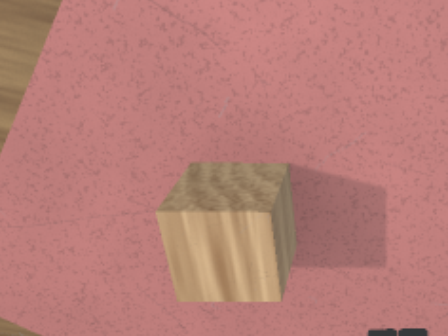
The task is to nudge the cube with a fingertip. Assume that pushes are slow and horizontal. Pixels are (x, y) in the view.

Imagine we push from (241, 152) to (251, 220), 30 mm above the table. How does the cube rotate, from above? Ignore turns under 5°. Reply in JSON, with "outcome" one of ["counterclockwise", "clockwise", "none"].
{"outcome": "clockwise"}
